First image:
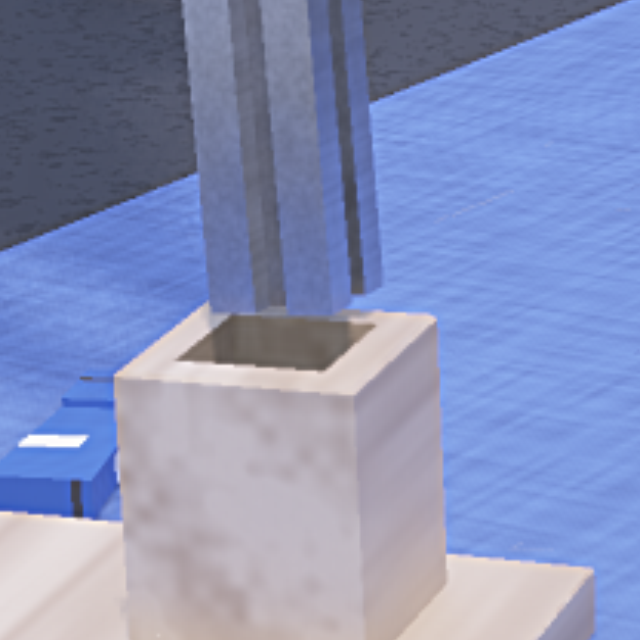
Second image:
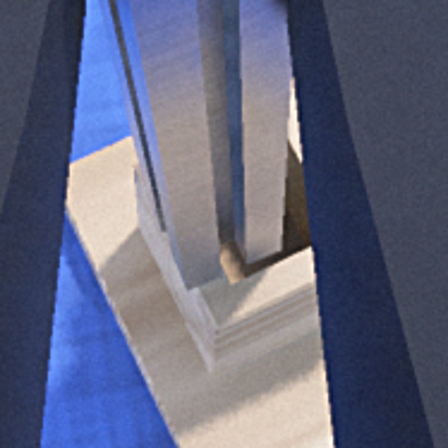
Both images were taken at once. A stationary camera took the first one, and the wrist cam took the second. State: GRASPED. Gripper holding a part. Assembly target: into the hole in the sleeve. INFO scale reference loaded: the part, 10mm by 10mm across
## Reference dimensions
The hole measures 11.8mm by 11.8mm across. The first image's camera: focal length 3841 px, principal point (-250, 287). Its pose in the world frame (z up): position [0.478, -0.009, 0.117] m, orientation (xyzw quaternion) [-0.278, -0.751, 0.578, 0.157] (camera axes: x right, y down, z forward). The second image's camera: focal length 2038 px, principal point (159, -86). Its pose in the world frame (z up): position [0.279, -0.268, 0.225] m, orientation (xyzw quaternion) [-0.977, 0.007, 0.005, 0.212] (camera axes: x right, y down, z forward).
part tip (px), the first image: (297, 299)
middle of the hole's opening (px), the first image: (276, 342)
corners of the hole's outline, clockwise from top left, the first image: (174, 360), (231, 314), (378, 324), (324, 371)
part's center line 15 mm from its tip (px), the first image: (281, 106)
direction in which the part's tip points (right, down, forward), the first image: [0.11, 0.97, 0.20]
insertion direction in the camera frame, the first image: [0.09, 0.96, 0.28]
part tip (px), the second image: (213, 224)
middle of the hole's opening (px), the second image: (258, 206)
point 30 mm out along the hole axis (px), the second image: (269, 107)
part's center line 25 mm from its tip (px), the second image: (208, 169)
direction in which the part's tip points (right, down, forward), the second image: [0.05, 0.33, 0.94]
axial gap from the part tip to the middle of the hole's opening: 1.8 mm
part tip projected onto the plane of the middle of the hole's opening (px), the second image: (213, 229)
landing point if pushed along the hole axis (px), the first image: (298, 322)
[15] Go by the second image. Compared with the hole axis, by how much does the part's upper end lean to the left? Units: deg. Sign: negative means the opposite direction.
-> +1.4
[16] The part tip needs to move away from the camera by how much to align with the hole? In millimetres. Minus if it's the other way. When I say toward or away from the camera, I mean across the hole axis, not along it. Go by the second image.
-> +2.7
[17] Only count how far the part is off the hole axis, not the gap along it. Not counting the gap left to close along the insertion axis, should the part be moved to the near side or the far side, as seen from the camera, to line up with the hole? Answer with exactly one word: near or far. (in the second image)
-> far
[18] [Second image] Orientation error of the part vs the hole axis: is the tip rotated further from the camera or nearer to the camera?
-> further
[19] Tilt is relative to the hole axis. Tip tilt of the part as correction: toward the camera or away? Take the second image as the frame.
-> As correction, the tip should be tilted 5.1° toward the camera.
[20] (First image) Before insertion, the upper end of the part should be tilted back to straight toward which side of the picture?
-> Right
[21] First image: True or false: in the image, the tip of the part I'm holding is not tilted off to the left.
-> True
